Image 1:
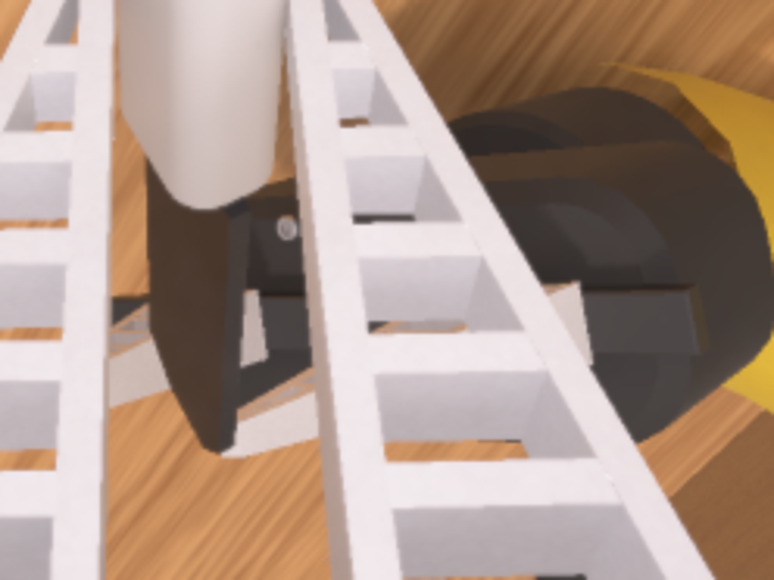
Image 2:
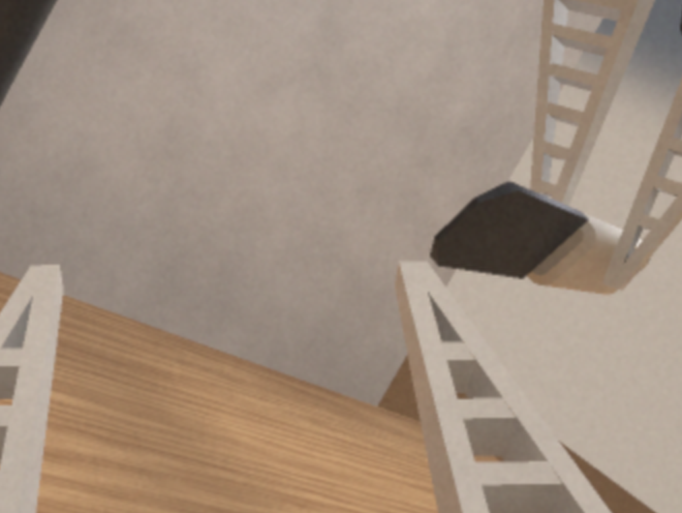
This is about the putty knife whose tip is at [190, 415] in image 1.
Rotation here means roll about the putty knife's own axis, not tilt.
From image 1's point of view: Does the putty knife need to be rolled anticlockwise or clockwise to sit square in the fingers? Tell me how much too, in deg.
26.3° clockwise
